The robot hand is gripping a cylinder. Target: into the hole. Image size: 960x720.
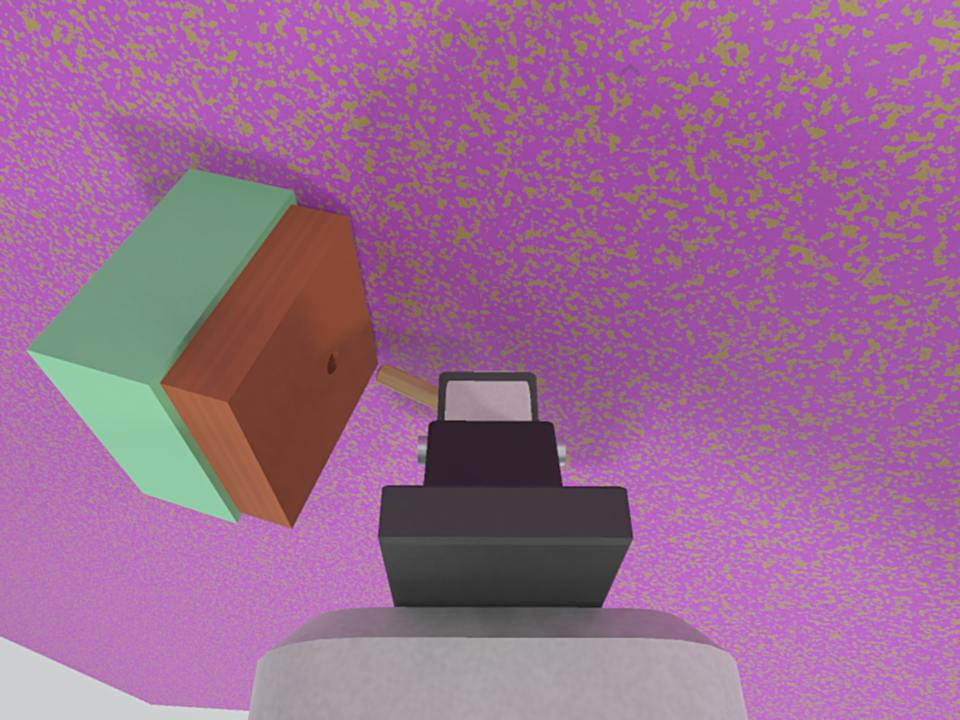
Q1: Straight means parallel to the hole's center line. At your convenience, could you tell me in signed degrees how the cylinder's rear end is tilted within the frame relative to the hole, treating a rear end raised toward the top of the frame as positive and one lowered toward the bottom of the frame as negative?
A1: -9°

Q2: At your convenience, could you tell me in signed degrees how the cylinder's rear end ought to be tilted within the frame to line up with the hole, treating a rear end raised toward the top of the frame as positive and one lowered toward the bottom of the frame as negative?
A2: +9°

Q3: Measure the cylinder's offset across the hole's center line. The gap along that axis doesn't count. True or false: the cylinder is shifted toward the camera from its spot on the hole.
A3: False

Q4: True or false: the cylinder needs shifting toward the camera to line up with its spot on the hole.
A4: True

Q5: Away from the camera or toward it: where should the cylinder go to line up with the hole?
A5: Toward it
